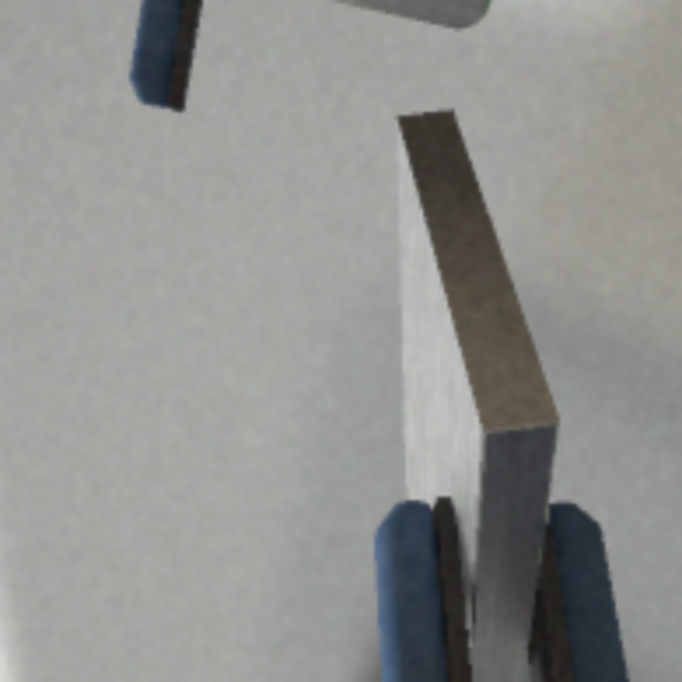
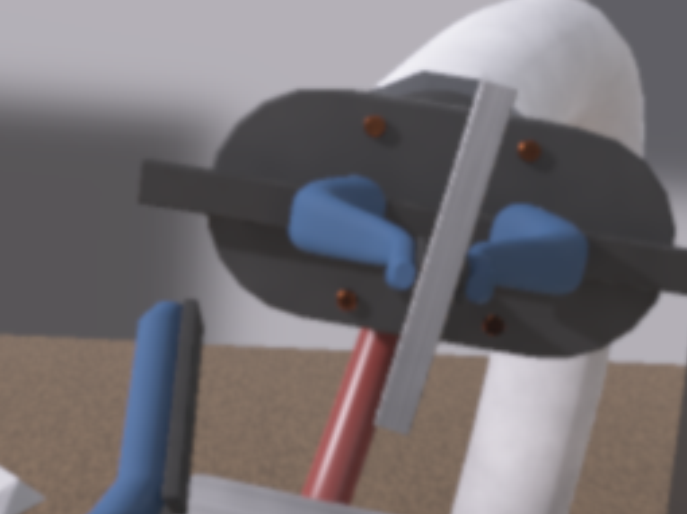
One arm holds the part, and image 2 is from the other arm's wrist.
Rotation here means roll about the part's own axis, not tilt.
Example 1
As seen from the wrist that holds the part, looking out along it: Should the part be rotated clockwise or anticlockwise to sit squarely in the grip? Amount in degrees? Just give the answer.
Clockwise, 7 degrees
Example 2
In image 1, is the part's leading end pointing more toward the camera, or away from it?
Away
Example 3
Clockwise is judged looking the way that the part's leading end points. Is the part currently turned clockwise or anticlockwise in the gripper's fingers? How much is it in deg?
Anticlockwise, 7 degrees
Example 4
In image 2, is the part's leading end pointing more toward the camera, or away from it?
Toward
